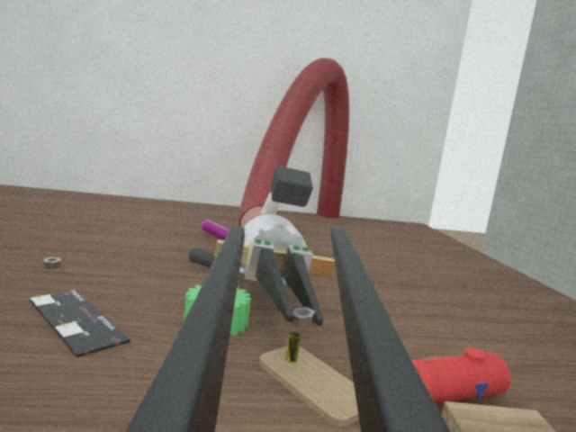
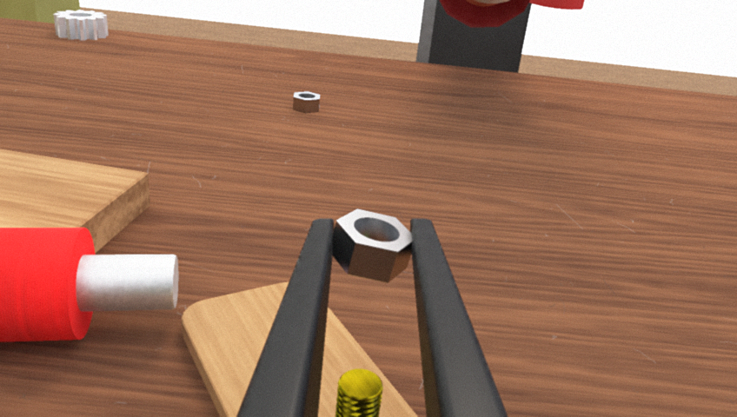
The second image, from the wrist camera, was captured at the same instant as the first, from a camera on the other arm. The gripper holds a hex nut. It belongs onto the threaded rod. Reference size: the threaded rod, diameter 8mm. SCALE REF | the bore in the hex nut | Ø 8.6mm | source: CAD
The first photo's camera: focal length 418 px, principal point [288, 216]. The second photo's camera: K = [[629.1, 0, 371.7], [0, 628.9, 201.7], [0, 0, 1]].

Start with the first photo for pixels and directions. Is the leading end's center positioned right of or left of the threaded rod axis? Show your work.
Leading end at [303, 323], threaded rod at [294, 334]
Gap along the axis ≈ 15.7 mm
Pushed straight on, it lands at [300, 346]
Its miss has a component of 7.0 px right
Scale that way ≈ 1.61 px/mm
Offset = 7.0 / 1.61 = 4.3 mm
Answer: Right
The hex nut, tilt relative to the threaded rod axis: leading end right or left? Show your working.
Leading end at [303, 323]
10 mm back along its center line: [303, 307]
If it were straight, that would be at [305, 307]
The difference has a component of 2.4 px left
At about 1.69 px/mm, that's 2.4 / 1.69 = 1.4 mm
Its back end leans asin(1.4 / 10) = 8° that way, so its leading end points right
Answer: Right
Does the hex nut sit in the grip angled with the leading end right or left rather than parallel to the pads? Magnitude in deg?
14° right
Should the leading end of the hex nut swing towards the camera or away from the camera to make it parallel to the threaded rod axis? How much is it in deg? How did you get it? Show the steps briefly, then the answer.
Leading end at [303, 323]
10 mm back along its center line: [303, 307]
If it were straight, that would be at [305, 307]
The difference has a component of 0.3 px towards the camera
At about 0.68 px/mm, that's 0.3 / 0.68 = 0.4 mm
Its back end leans asin(0.4 / 10) = 2° that way, so its leading end points away from the camera
Answer: 2° towards
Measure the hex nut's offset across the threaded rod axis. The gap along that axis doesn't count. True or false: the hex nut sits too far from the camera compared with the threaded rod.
False
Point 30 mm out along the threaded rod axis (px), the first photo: [300, 290]
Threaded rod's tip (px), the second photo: [360, 382]
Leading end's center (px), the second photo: [367, 260]
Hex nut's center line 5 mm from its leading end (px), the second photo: [374, 237]
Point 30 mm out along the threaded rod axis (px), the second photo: [378, 231]
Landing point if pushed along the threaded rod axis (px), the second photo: [360, 329]
